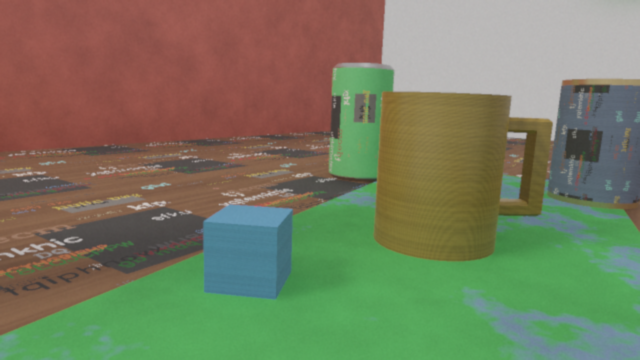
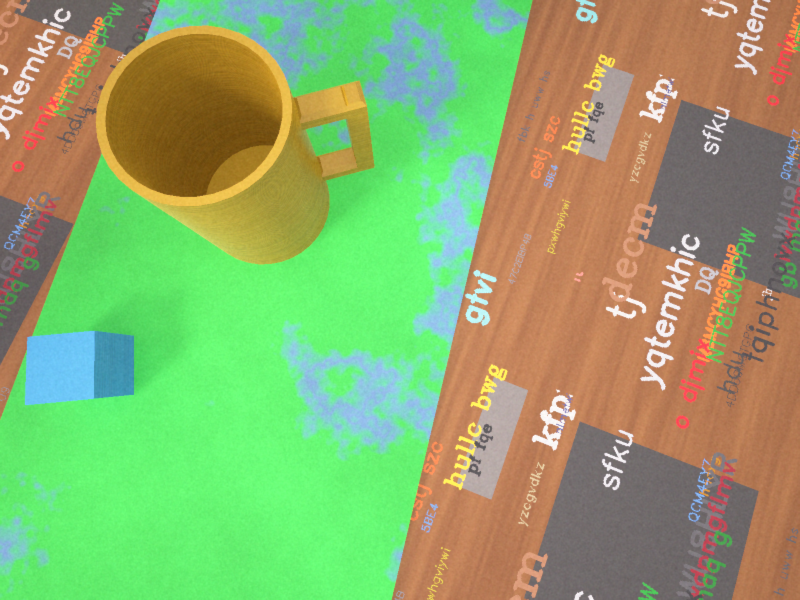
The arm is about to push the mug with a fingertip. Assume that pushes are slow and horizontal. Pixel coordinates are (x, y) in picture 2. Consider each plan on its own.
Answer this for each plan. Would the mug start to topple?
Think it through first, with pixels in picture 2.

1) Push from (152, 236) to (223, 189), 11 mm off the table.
Center of mass: (254, 169)
The push is 11 mm up, and the edge of the base is 30 mm past the center of mass.
Tipping takes table friction over about 2.7, and most tables have less.
Answer: No

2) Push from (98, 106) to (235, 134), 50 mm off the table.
Center of mass: (254, 169)
The push is 50 mm up, and the edge of the base is 31 mm past the center of mass.
Tipping takes table friction over about 0.6, and most tables have less.
Answer: No
